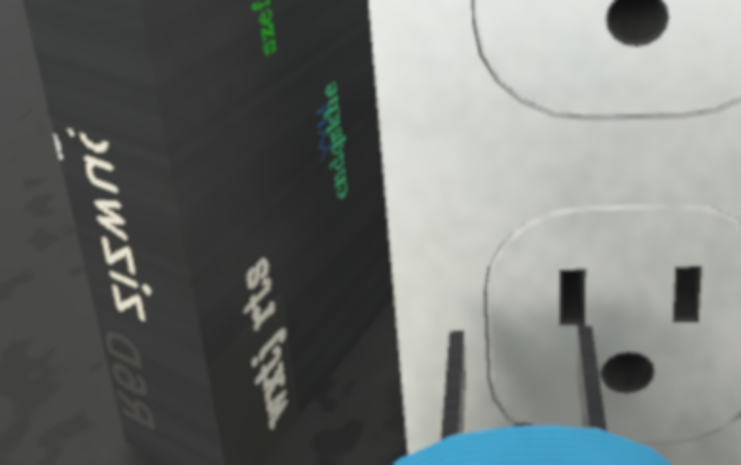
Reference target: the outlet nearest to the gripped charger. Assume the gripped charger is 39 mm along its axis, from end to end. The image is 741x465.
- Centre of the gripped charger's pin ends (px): (521, 391)
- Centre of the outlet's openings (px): (628, 332)
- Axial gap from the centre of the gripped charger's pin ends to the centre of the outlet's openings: 7.9 mm
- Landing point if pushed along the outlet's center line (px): (521, 327)
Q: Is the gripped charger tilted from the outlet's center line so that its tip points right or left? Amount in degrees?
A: 1.6 degrees left
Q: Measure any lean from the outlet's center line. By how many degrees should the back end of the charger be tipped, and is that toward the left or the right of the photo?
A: 1.6°, toward the left.
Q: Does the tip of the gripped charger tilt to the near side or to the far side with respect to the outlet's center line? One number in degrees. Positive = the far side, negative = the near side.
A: 2.2
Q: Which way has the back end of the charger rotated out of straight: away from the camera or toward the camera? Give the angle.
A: Toward the camera, 2.2°
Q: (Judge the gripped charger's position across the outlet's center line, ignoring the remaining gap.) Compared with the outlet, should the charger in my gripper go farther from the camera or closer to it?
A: It should go farther from the camera.
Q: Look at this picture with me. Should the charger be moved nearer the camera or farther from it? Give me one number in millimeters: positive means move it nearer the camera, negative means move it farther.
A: -1.9 mm
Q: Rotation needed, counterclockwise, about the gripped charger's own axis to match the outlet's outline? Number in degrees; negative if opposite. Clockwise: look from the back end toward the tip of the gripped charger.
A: 0.5
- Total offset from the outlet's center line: 12.1 mm
